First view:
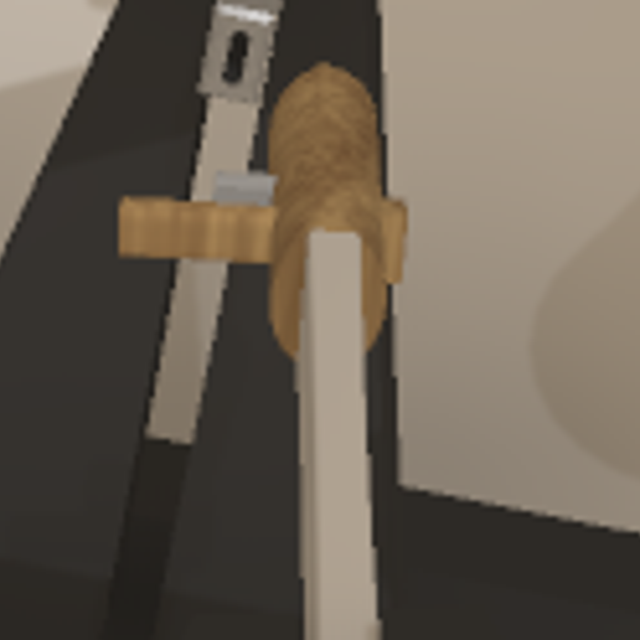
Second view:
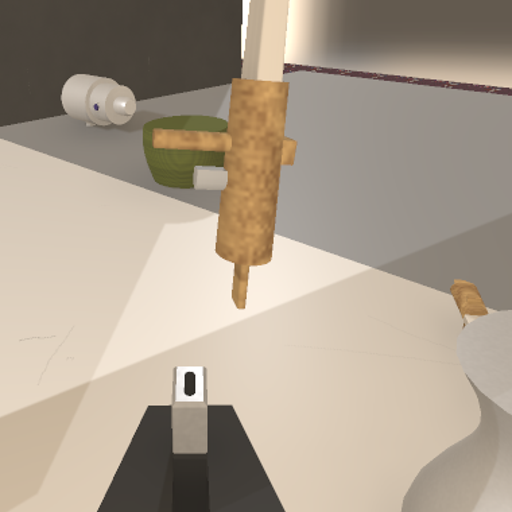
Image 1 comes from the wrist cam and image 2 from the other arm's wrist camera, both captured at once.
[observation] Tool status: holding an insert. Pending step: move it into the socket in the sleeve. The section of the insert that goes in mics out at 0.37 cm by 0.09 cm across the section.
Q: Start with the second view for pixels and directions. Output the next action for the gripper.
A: Swing the insert's back end 4° to the left and 9° nearer to the camera, pivoting on its tip. Turn it 7° clockwise, as seen from its back end. Move the insert 5.0 mm to the left and 4.0 mm nearer to the camera. Then slide it straight in.
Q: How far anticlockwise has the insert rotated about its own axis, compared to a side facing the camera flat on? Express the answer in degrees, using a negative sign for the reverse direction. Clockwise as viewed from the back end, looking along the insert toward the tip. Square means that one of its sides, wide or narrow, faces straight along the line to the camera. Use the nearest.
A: 14
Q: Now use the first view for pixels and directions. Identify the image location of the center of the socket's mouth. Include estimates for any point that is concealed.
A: (236,58)
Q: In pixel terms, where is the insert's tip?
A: (321,92)
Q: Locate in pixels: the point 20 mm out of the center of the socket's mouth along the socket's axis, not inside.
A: (186,261)
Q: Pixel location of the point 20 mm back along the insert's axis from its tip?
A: (327,270)
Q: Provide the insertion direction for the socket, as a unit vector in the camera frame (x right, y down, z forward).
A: [0.07, -0.48, 0.88]
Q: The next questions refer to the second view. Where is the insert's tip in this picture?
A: (238,302)
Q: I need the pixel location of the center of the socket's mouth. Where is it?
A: (189,383)
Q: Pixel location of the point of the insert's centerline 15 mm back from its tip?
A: (252,162)
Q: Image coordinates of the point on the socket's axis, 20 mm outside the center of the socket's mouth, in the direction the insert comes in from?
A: (188,207)
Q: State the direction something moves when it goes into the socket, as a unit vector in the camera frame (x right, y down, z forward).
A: [0.01, 0.91, 0.41]
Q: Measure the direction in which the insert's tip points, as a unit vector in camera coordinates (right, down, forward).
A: [-0.07, 0.96, 0.27]
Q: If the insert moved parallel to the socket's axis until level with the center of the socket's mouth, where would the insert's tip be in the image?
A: (236,361)
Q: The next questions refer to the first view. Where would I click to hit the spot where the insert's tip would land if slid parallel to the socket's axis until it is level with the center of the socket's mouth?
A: (333,23)
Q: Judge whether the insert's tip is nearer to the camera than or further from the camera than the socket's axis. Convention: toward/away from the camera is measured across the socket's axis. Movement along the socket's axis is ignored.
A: Nearer
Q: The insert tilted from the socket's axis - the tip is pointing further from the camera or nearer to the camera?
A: Further
